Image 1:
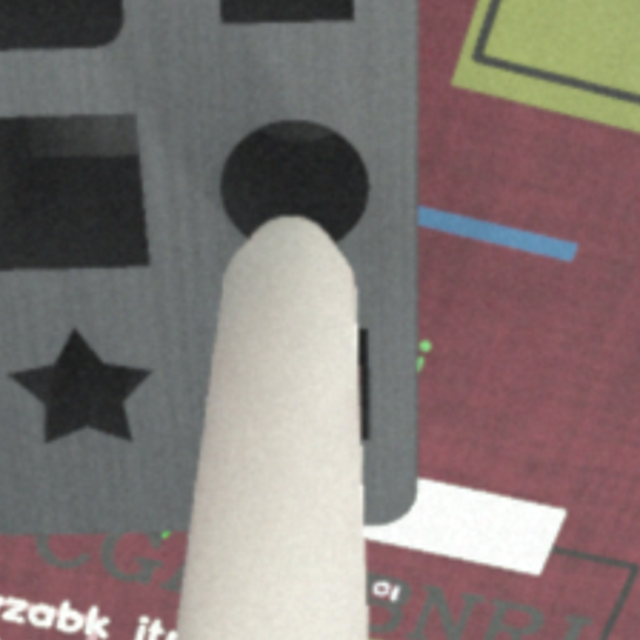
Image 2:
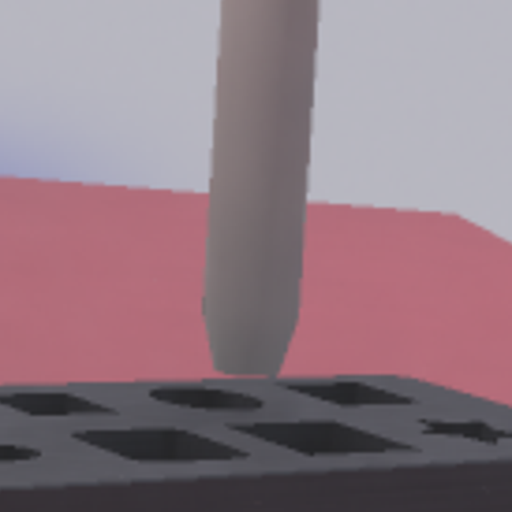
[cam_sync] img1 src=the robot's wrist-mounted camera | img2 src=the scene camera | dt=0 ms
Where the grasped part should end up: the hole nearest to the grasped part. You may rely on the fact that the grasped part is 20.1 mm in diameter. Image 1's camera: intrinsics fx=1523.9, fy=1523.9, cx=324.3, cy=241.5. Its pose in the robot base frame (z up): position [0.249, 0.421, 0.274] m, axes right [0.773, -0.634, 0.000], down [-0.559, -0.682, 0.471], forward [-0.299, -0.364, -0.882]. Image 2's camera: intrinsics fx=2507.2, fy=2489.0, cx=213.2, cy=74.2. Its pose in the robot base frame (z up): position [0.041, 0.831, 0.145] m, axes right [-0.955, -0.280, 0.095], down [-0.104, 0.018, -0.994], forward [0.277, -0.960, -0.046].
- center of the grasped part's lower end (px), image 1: [290, 255]
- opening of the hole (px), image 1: [294, 188]
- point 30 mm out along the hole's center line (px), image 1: [290, 281]
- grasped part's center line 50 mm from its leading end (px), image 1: [282, 426]
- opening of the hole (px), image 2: [206, 398]
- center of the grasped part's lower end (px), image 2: [246, 370]
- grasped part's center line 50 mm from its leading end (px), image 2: [262, 130]
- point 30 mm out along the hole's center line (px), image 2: [220, 253]
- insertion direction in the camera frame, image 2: [-0.09, 0.99, 0.05]
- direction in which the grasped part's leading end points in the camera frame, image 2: [-0.06, 1.00, 0.07]
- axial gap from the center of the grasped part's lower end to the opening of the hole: 5.8 mm
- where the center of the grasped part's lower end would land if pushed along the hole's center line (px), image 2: [244, 398]
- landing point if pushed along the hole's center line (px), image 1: [291, 238]

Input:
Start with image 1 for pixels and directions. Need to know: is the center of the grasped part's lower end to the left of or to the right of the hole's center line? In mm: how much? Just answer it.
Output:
left, 0.2 mm

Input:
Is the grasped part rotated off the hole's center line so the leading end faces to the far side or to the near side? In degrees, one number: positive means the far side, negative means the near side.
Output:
2

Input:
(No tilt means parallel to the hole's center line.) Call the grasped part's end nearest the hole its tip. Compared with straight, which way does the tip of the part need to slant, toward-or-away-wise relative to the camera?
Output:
Toward the camera

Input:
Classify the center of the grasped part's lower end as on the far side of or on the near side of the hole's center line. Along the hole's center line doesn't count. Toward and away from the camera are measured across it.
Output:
far side

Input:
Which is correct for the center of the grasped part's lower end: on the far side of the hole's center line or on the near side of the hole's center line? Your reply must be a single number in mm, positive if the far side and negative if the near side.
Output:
9.0

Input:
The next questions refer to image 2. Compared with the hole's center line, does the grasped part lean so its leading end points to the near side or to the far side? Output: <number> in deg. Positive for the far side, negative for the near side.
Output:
1

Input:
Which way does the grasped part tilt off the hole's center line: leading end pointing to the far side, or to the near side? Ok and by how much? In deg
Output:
far side, 1 degree
